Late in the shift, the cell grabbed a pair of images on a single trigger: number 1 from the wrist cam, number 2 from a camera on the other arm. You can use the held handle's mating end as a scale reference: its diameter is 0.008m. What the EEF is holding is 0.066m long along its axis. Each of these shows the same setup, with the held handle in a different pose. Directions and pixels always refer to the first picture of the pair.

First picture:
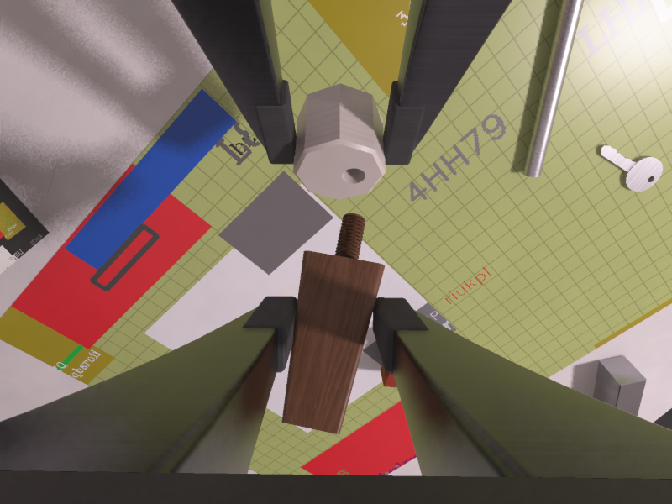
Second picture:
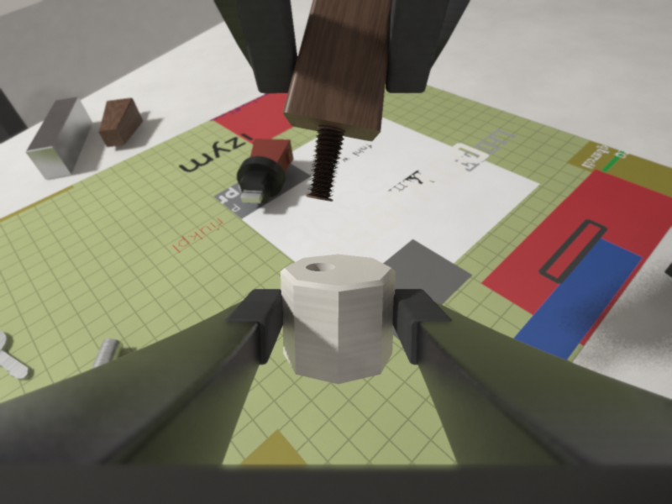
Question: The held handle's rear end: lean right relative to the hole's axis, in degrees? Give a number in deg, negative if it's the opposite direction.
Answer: -10.8
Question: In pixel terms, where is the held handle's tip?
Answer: (354, 218)
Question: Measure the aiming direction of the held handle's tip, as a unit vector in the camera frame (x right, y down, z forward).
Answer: [0.19, -0.91, 0.38]

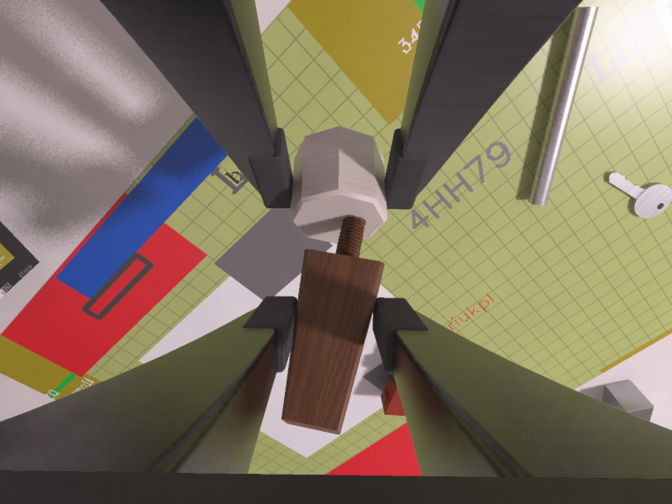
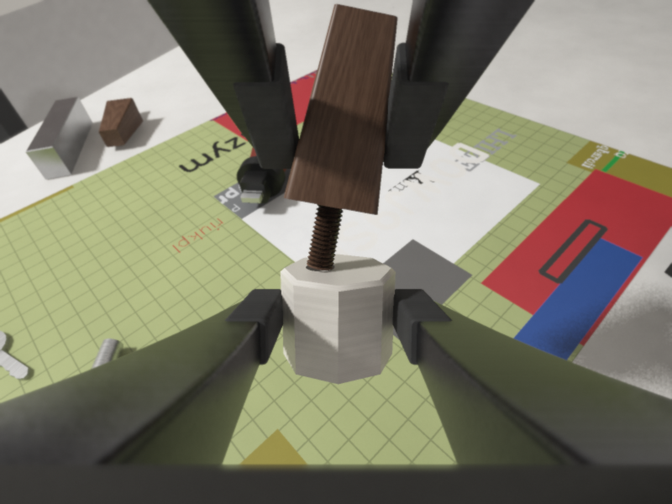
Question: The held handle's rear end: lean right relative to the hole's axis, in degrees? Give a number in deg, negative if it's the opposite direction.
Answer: -10.5
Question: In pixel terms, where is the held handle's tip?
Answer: (354, 221)
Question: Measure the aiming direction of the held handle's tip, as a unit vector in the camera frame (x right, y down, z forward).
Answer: [0.19, -0.87, 0.45]

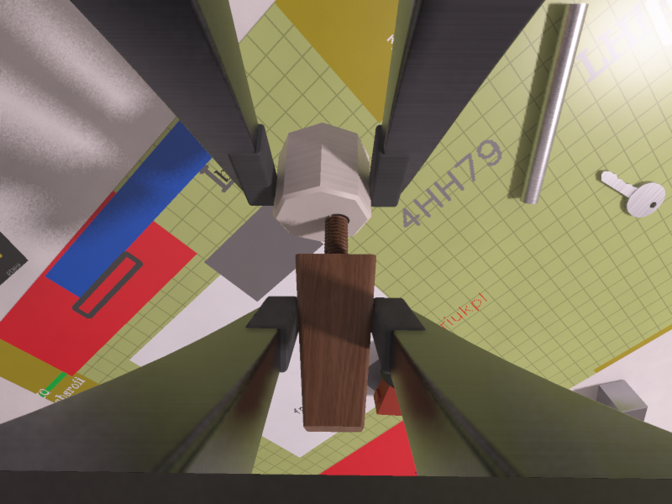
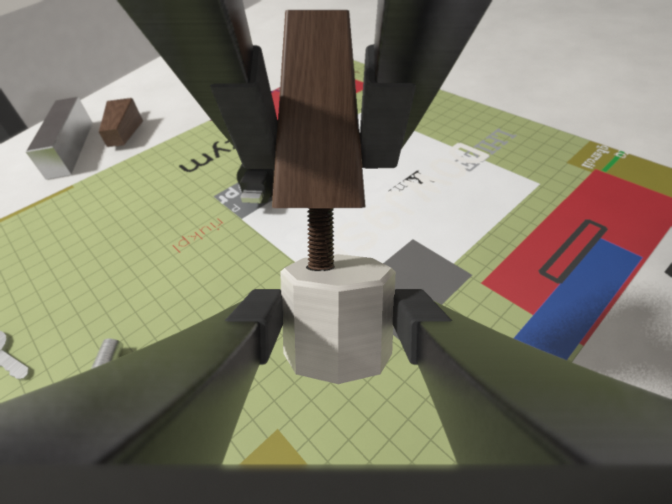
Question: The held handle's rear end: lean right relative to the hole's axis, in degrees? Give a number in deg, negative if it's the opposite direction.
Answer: 0.1
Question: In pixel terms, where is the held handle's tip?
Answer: (336, 221)
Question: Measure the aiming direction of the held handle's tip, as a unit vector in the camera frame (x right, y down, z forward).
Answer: [0.01, -0.88, 0.48]

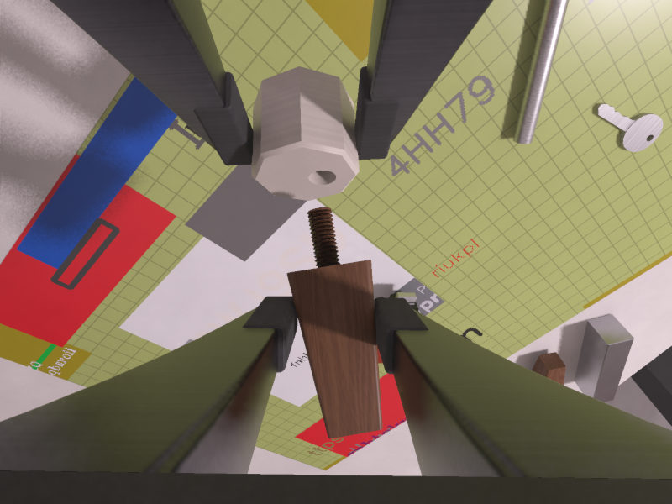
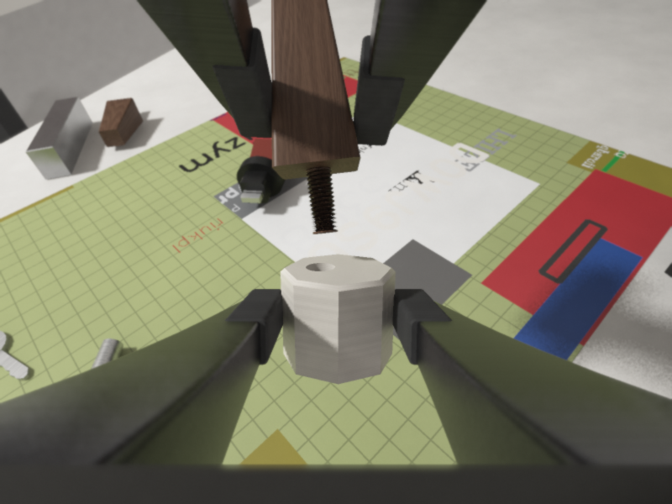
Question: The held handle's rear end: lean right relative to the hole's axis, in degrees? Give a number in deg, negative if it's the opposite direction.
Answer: 6.4
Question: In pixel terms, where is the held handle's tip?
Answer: (319, 210)
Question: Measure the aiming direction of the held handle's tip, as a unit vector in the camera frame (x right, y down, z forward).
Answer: [-0.16, -0.98, 0.13]

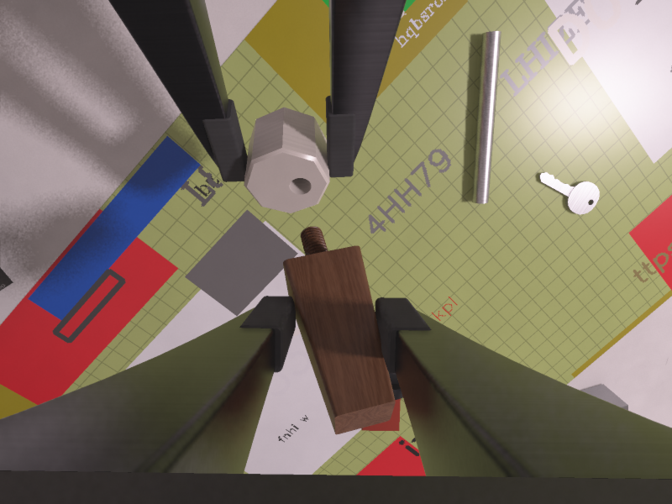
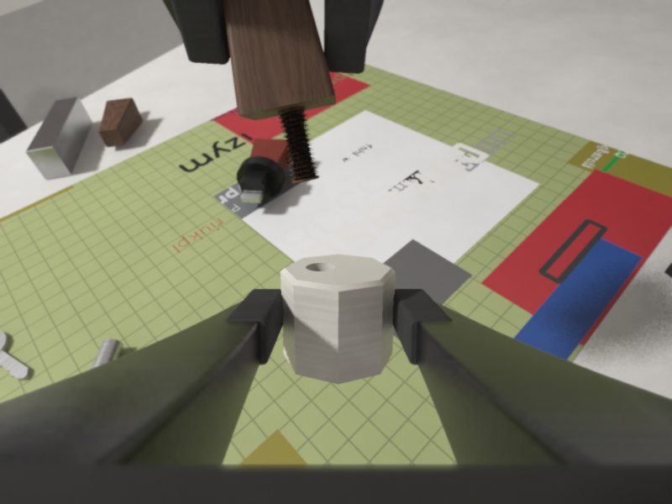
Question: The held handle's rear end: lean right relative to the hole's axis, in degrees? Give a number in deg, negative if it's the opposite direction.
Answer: 10.9
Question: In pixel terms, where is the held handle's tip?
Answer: (311, 233)
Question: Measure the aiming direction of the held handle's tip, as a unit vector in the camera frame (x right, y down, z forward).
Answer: [-0.24, -0.75, 0.61]

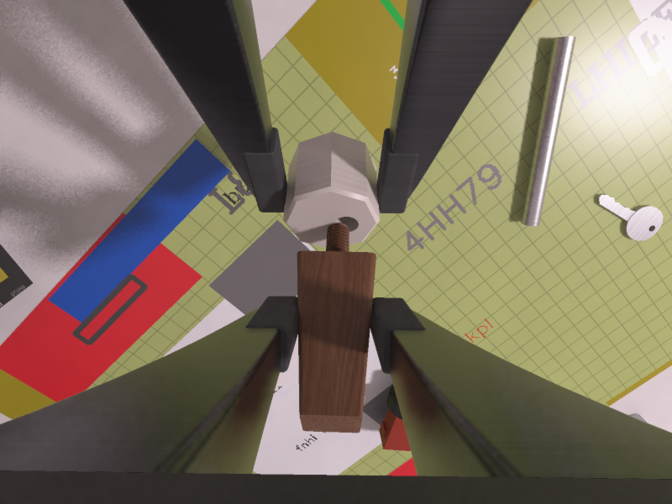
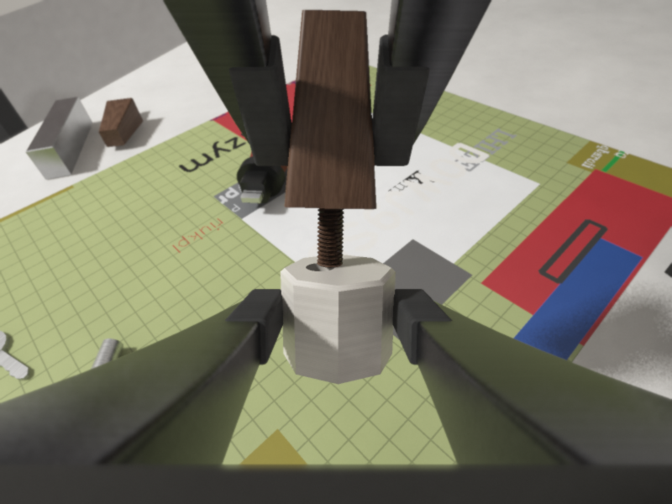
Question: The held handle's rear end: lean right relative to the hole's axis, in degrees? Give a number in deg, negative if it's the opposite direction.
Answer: -1.2
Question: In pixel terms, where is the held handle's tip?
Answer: (338, 229)
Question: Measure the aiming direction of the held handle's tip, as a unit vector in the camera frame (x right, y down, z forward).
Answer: [0.03, -0.79, 0.61]
